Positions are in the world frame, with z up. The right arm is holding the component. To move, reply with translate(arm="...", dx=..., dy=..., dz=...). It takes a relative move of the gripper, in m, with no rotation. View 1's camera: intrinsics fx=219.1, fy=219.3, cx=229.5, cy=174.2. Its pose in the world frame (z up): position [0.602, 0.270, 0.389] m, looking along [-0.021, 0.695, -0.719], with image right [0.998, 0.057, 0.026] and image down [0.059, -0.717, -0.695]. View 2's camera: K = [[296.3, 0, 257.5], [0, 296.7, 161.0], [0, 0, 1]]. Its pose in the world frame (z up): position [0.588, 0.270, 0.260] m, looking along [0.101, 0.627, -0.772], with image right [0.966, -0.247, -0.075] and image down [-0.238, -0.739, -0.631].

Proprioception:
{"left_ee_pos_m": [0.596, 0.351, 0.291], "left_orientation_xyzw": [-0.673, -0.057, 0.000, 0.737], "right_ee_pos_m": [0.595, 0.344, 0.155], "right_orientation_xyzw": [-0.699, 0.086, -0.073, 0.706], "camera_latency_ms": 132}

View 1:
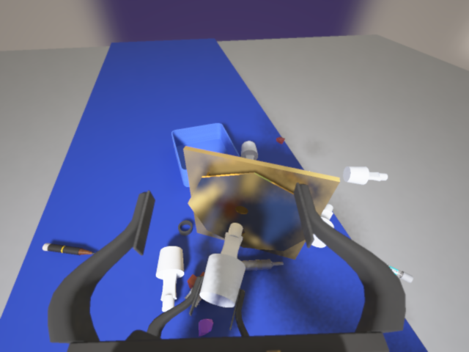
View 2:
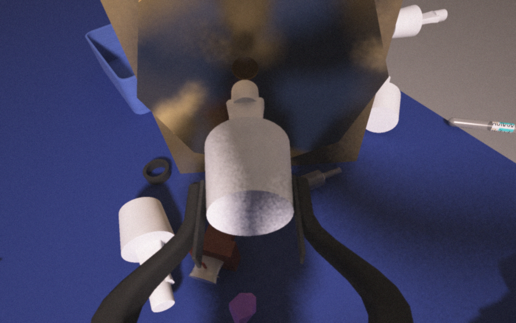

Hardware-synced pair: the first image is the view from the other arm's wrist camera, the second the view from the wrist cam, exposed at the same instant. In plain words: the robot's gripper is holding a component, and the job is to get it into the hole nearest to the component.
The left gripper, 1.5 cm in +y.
translate(arm="left", dx=0.000, dy=0.015, dz=0.000)
